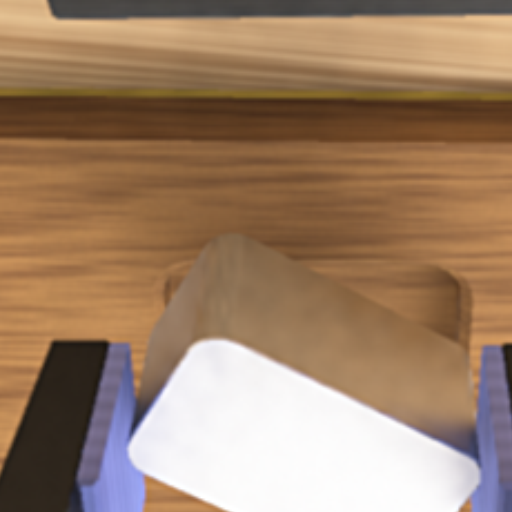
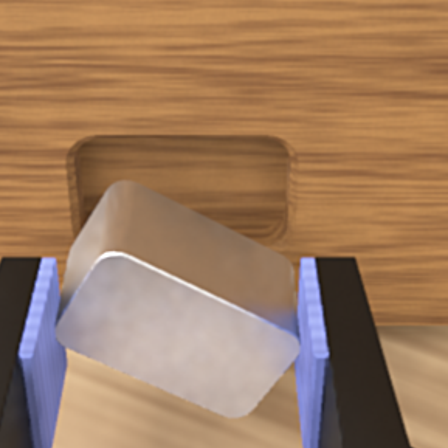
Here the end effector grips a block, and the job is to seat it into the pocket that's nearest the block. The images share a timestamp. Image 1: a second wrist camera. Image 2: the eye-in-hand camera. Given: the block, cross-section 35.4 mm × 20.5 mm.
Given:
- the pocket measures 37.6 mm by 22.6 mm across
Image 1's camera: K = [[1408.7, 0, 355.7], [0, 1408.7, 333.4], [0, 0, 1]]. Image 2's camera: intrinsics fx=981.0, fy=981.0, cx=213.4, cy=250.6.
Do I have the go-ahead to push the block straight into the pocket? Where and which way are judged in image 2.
Not yet. Twist the block 31° counterclockwise, as seen from its tail end. Shift the block 6.3 mm closer to the camera. Then push it straight in.

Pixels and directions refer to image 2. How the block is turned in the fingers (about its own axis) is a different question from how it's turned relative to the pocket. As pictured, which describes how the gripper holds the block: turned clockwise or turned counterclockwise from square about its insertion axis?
It's held turned clockwise from square.

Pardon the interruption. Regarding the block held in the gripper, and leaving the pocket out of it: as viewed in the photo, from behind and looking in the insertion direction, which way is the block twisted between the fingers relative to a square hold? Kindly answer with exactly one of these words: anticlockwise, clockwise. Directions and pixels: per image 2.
clockwise

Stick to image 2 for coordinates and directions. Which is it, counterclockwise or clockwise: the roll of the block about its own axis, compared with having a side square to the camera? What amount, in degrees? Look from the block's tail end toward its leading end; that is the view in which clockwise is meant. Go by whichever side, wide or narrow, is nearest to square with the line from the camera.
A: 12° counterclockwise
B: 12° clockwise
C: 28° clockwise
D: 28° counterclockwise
C
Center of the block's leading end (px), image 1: (310, 351)
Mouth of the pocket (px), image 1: (312, 344)
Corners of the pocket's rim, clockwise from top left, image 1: (159, 268), (464, 270), (455, 415), (171, 412)
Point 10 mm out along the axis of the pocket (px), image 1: (310, 391)
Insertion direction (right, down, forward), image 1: [0.00, -0.57, 0.82]
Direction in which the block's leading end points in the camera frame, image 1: [0.00, -0.57, 0.82]
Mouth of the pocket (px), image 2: (183, 198)
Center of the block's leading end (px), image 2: (181, 262)
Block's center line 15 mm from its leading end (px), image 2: (179, 317)
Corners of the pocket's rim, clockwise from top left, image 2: (71, 141), (292, 141), (286, 251), (81, 251)
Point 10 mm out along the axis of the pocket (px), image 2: (181, 230)
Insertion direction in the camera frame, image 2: [0.00, -0.57, 0.82]
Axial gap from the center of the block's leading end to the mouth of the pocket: 10.5 mm
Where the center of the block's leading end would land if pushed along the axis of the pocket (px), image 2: (183, 228)
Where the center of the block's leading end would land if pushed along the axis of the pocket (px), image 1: (313, 303)
